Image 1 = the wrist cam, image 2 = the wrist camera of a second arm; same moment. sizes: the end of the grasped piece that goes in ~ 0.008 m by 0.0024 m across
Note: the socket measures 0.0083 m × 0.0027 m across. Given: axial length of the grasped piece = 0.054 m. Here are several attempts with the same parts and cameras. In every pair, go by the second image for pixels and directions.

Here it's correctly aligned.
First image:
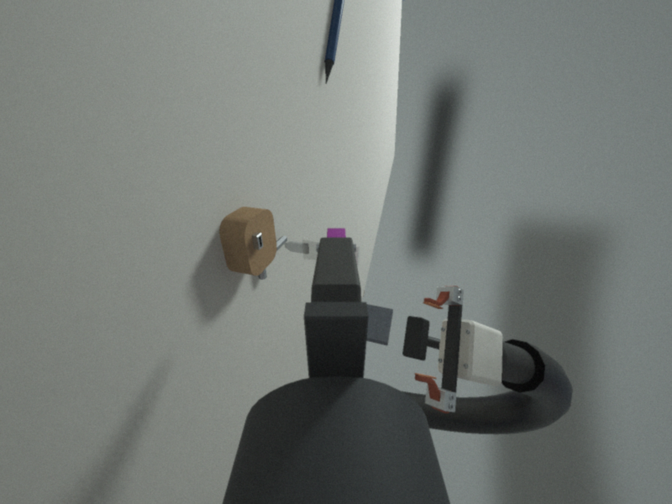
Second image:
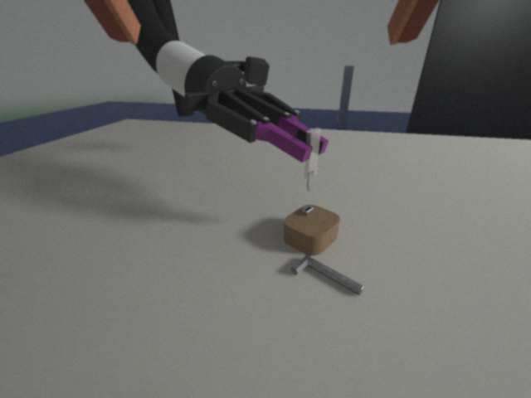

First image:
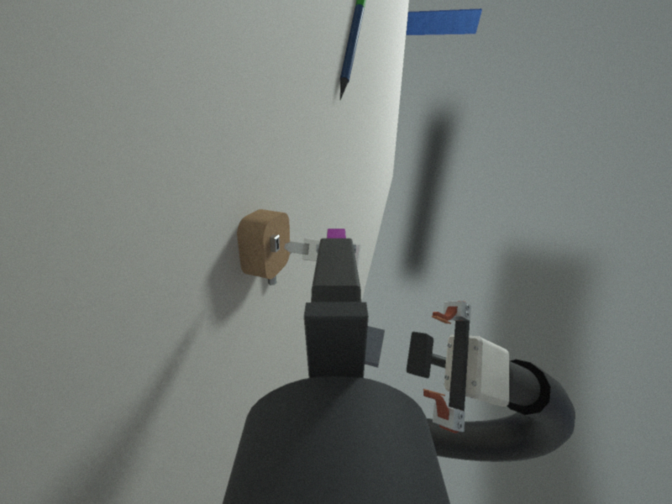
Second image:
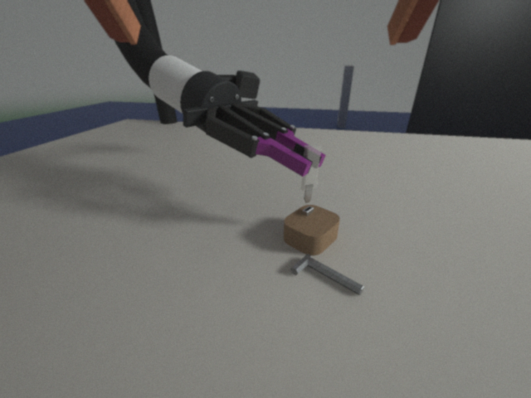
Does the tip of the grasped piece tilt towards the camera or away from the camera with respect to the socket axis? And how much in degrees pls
Towards, 2°
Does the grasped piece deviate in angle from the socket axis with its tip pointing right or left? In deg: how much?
Left, 1°
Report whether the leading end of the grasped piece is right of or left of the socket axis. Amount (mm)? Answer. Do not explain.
Left, 1 mm
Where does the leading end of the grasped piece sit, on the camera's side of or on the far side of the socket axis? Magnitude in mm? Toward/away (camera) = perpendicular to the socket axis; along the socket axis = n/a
Far side, 1 mm
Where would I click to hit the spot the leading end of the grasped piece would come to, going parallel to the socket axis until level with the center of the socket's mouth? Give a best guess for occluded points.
(306, 208)
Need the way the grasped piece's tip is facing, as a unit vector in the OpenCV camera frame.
[-0.03, 0.88, 0.47]

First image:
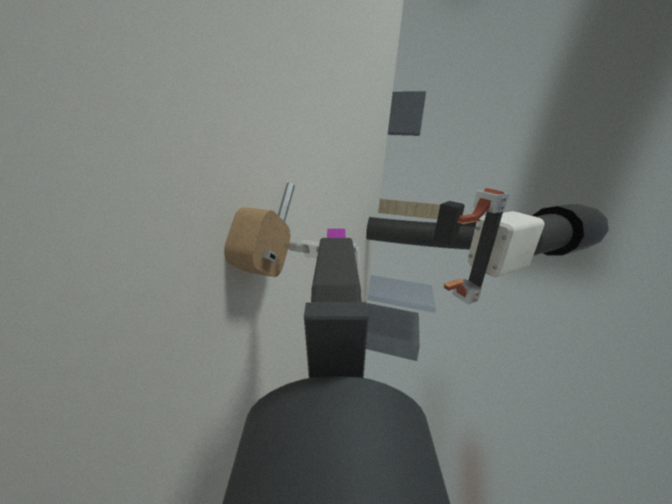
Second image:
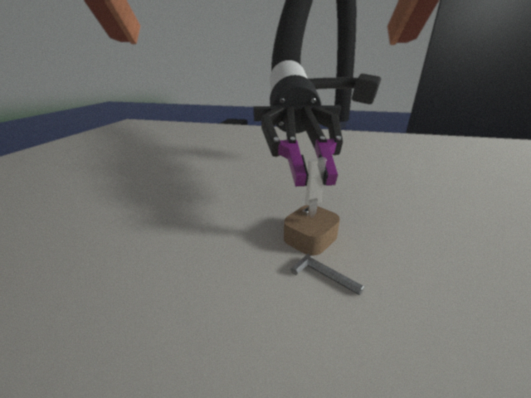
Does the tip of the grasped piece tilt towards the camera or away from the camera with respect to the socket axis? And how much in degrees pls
0°
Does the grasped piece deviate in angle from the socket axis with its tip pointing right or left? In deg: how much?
0°
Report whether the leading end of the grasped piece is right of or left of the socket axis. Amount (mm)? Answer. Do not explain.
Right, 4 mm
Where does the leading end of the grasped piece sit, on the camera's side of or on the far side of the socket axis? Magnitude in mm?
Camera's side, 15 mm
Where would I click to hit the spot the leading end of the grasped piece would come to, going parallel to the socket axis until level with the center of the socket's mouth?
(311, 218)
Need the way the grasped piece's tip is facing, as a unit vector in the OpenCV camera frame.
[-0.01, 0.86, 0.50]

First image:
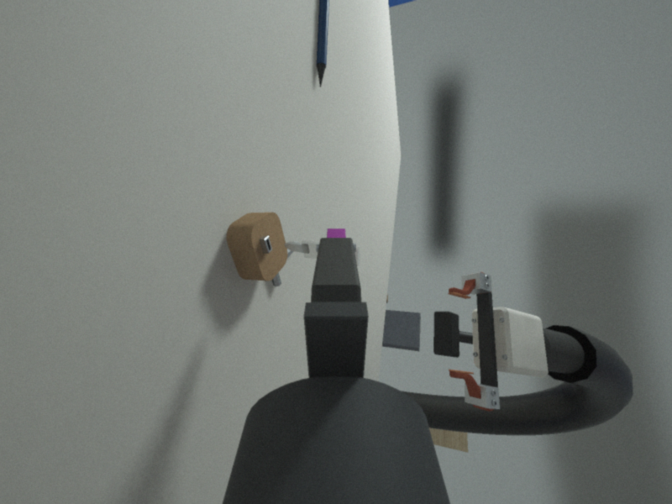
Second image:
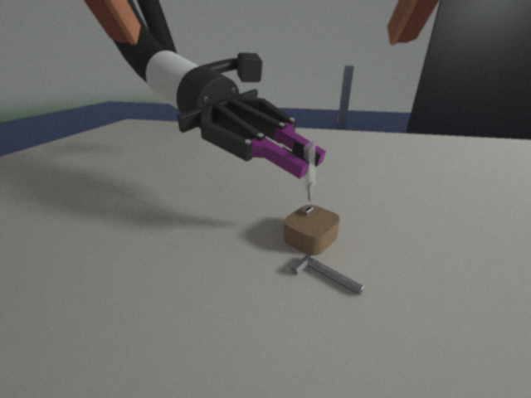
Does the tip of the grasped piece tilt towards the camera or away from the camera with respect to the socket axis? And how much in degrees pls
Away, 7°
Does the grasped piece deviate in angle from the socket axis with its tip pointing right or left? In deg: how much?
Right, 4°
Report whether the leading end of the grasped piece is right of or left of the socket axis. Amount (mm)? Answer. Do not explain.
Right, 2 mm
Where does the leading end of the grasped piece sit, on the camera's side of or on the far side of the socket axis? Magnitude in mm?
Camera's side, 3 mm
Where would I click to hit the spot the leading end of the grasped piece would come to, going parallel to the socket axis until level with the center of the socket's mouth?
(309, 210)
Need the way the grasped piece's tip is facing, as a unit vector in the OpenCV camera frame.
[0.09, 0.80, 0.59]

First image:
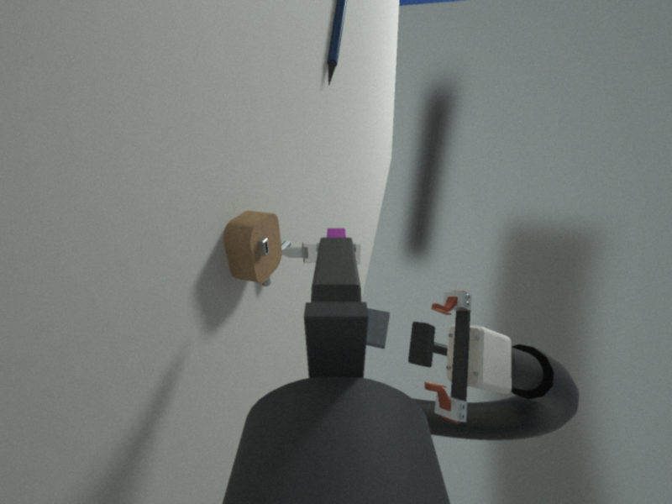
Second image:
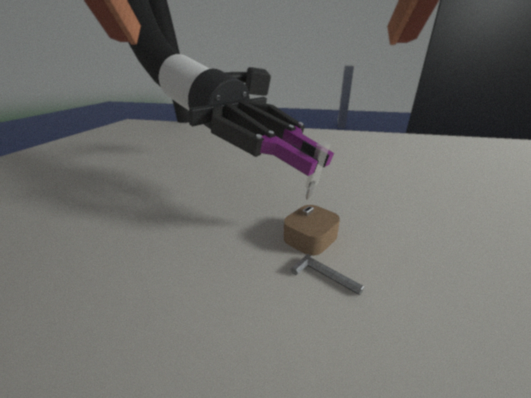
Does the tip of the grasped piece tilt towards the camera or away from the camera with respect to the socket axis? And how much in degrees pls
Away, 4°
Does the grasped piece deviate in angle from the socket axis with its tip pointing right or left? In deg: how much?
Left, 10°
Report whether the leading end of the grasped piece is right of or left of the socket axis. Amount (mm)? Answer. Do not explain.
Left, 1 mm
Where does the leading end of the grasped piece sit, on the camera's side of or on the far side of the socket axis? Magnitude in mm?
Camera's side, 2 mm
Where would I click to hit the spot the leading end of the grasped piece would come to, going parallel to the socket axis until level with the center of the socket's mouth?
(306, 209)
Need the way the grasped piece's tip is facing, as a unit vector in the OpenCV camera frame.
[-0.16, 0.80, 0.58]

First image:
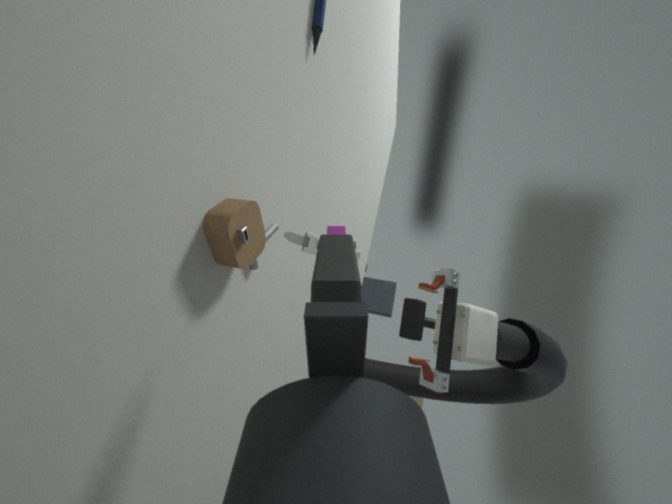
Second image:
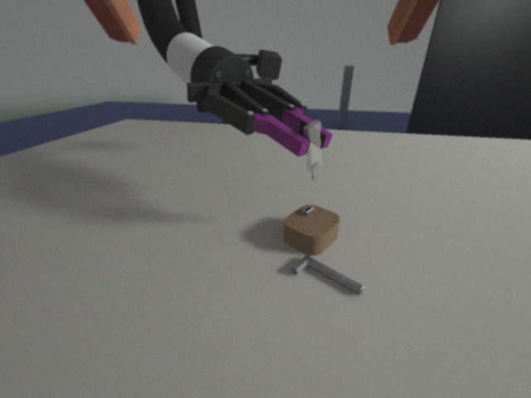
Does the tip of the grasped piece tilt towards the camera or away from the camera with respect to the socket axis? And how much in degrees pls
Away, 13°
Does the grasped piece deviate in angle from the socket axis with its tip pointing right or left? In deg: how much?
Right, 7°
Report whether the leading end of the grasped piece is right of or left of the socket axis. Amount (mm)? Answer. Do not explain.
Right, 5 mm
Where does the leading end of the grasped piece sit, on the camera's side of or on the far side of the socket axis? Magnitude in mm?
Far side, 1 mm
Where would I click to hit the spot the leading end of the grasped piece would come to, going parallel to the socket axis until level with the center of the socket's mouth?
(313, 208)
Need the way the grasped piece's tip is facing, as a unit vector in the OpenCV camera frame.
[0.16, 0.73, 0.66]
